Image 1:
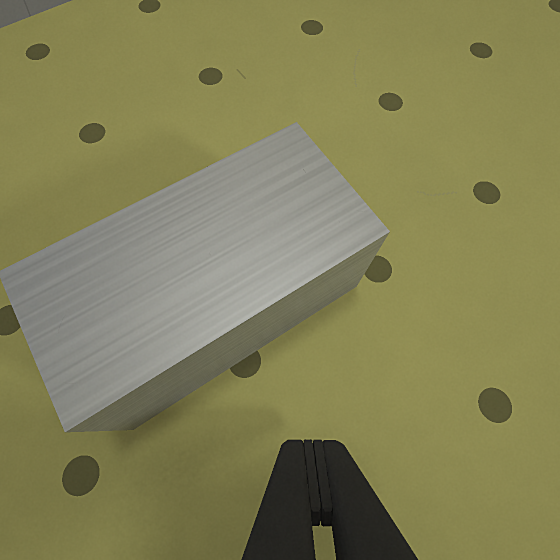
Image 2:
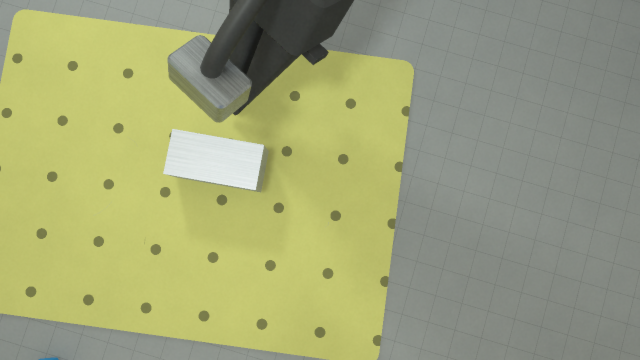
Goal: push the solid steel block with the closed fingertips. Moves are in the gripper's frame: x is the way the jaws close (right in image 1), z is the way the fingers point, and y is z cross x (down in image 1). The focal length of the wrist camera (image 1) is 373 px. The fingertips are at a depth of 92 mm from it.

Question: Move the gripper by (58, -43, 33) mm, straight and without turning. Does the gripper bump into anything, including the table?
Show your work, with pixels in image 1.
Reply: Path of the gripper's tip: (312, 446) to (501, 254)
Height above the table: 12 mm to 12 mm
Nothing is in the way.
Answer: No
